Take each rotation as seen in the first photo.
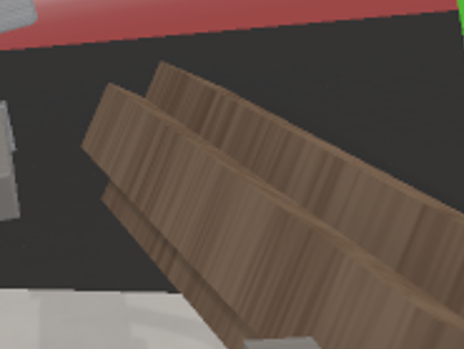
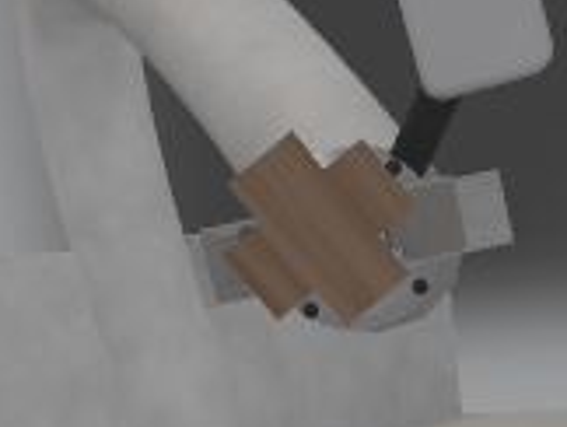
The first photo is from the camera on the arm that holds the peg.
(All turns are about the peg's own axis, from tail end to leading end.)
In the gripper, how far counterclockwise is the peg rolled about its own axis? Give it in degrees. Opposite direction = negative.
-27

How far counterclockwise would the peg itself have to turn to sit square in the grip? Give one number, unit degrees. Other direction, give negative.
27
